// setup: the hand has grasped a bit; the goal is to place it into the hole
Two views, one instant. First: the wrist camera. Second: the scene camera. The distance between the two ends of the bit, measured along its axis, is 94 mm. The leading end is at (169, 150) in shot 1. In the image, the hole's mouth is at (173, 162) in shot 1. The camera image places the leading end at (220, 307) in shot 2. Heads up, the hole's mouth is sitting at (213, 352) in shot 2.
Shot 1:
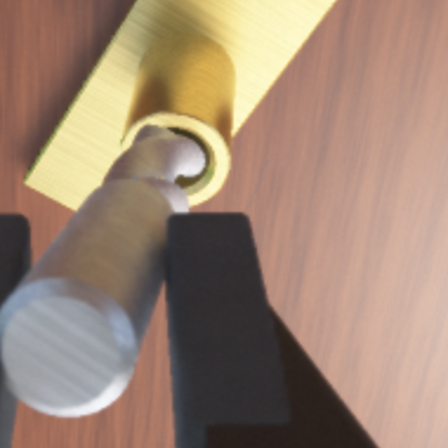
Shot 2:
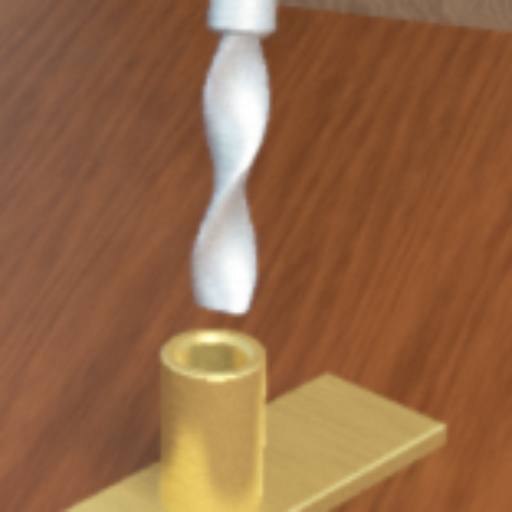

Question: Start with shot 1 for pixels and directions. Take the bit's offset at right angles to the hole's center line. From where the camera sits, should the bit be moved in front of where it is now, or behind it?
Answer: behind
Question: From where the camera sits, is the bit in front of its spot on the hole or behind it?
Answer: in front
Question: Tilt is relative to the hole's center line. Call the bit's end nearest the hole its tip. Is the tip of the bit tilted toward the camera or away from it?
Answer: away
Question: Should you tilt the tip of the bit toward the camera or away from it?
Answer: toward
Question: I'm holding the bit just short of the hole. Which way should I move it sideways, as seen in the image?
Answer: Right.
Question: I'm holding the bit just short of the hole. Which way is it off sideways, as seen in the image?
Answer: Left.
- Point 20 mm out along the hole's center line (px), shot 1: (162, 227)
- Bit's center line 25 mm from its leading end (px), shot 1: (153, 181)
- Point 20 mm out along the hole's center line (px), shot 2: (216, 258)
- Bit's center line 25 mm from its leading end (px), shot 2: (230, 176)
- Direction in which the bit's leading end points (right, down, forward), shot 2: [-0.06, 0.98, 0.17]
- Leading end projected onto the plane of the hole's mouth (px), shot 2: (220, 337)
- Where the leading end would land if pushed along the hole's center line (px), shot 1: (173, 131)
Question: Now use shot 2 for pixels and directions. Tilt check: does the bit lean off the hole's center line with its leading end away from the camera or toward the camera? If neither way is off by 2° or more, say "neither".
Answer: Toward
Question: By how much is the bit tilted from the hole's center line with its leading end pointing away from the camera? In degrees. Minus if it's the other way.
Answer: -20
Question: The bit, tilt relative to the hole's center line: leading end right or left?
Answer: Left
